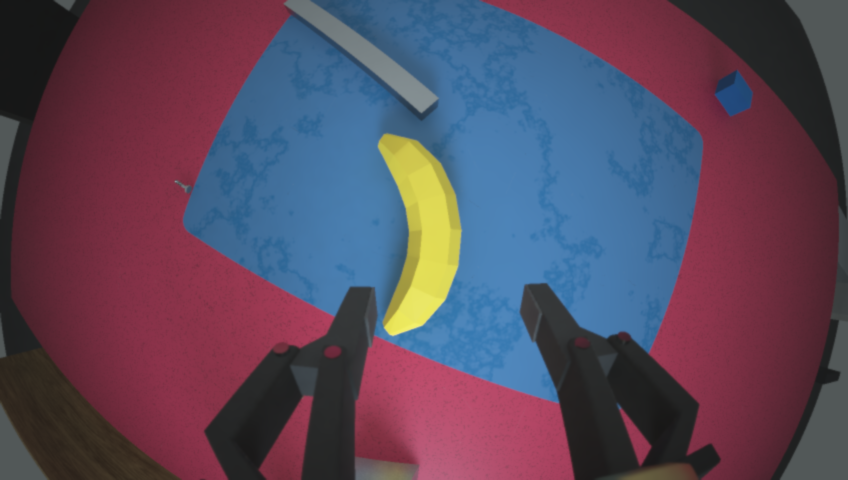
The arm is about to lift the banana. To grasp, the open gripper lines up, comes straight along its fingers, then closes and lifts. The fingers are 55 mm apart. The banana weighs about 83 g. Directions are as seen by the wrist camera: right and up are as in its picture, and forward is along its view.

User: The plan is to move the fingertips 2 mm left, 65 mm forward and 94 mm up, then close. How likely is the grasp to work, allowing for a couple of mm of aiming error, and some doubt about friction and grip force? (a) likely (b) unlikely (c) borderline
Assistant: b
